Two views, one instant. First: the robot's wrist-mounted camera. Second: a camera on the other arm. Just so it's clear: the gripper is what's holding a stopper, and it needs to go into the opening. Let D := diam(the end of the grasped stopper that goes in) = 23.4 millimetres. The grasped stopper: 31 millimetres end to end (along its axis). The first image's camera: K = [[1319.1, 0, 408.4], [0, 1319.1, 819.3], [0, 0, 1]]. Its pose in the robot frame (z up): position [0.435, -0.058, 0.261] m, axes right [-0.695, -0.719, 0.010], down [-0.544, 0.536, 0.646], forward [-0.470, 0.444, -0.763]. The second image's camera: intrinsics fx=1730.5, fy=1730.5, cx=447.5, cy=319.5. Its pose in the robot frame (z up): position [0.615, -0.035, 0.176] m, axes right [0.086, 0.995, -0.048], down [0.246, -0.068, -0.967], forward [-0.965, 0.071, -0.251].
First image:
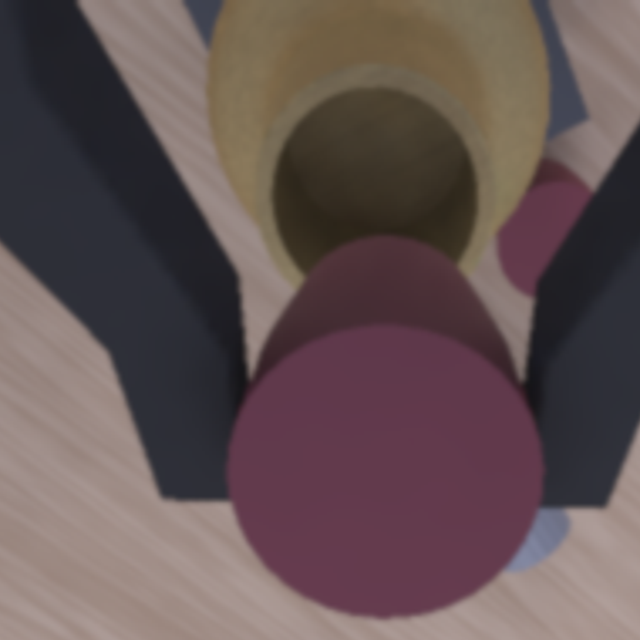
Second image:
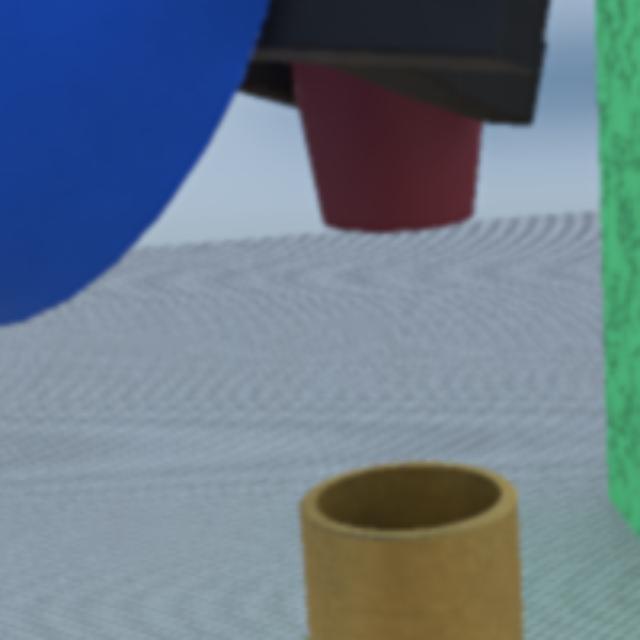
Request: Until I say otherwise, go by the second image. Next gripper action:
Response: Move the stopper 0.7 mm left and 2.9 mm towards the camera. Then push it straight in.
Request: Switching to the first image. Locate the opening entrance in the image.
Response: (375, 202)
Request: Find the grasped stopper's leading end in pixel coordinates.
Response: (386, 339)
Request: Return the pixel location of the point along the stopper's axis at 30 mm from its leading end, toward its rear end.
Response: (385, 479)
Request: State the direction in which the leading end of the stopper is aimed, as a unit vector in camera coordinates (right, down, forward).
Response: [-0.01, -0.65, 0.76]
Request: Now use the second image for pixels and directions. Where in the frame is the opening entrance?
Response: (408, 496)
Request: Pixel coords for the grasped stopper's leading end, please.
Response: (398, 217)
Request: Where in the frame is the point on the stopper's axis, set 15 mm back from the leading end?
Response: (391, 97)
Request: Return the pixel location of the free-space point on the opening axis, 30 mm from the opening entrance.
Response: (395, 268)
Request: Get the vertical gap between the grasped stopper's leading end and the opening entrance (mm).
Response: 35.9 mm
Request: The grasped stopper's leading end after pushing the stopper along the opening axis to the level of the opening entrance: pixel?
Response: (413, 488)
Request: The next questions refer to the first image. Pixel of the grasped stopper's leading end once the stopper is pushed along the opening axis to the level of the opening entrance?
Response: (387, 226)
